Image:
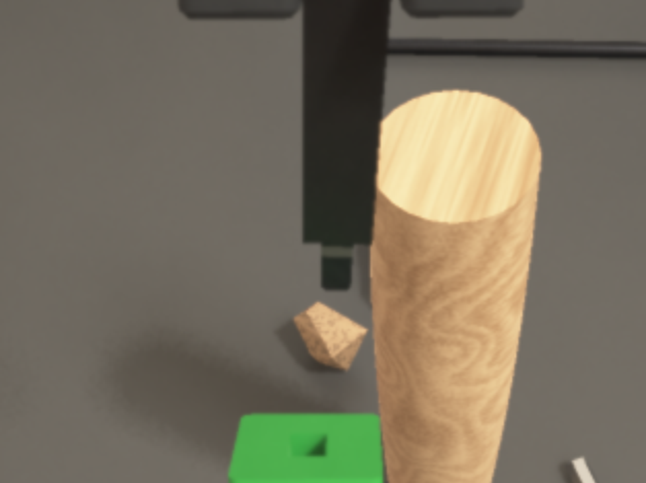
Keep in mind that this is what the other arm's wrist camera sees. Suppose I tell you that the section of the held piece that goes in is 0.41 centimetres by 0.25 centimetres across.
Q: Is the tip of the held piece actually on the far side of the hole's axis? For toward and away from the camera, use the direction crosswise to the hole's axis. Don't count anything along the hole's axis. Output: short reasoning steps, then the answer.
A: Tip at [335, 277], hole at [308, 444]
Gap along the axis ≈ 12.4 mm
Pushed straight in, it lands at [337, 412]
Its miss has a component of 31.7 px to the far side
Scale that way ≈ 4.35 px/mm
Offset = 31.7 / 4.35 = 7.3 mm
Final answer: yes
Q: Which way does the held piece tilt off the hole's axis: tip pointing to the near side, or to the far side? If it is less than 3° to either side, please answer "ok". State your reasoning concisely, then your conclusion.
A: If it were straight, the held piece would be seen about 75° from end-on
It's seen about 41° from end-on
Its rear end leans 75 - 41 = 34° to the near side, so its tip points to the far side
Final answer: far side
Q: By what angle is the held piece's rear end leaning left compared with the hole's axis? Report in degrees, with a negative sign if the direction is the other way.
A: -1
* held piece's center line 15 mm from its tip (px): [340, 143]
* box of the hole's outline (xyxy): [288, 433, 326, 456]
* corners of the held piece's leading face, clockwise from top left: [325, 264], [346, 264], [346, 291], [324, 290]
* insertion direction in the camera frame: [0.01, 0.90, 0.44]
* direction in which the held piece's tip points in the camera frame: [-0.03, 0.49, 0.87]
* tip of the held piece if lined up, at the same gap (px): [304, 301]
